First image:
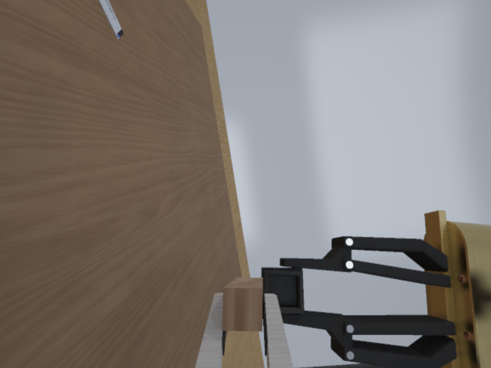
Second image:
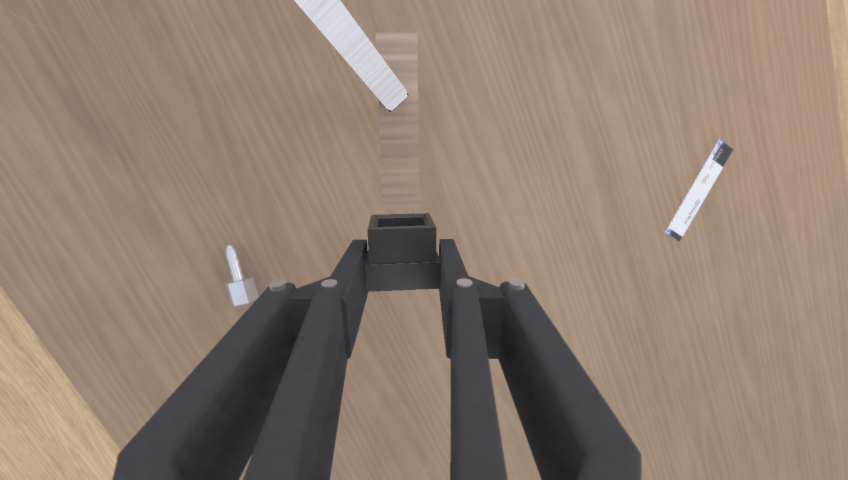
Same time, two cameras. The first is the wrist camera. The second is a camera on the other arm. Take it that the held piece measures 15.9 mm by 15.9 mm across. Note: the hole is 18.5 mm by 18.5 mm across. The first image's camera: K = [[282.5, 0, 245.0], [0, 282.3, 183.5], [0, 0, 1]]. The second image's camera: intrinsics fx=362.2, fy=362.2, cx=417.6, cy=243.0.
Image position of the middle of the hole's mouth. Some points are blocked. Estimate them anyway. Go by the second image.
x=401, y=220
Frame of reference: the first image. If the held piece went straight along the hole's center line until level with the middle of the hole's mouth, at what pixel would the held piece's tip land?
x=250, y=290
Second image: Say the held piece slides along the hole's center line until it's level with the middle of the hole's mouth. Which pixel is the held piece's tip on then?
x=401, y=210
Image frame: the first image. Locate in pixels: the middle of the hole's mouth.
x=283, y=291
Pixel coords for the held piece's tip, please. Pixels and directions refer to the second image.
x=401, y=206
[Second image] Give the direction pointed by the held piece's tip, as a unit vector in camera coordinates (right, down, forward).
[0.02, 0.96, 0.28]
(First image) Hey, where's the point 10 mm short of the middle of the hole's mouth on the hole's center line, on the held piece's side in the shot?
x=284, y=293
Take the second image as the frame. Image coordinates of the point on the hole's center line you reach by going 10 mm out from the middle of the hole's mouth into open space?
x=400, y=194
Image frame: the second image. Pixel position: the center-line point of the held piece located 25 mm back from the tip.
x=399, y=149
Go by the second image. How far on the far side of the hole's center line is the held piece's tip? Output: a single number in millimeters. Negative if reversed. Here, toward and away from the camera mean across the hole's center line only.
+21
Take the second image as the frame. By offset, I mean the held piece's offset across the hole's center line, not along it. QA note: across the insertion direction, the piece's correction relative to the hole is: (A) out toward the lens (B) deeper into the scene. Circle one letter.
A
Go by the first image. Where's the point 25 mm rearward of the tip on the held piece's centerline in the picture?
x=248, y=295
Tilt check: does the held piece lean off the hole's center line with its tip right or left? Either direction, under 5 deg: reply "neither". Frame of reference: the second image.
neither
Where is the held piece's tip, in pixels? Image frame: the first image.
x=250, y=290
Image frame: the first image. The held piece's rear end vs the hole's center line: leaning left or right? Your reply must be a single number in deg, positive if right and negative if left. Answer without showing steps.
0
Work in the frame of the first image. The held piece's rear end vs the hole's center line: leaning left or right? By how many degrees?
0 deg
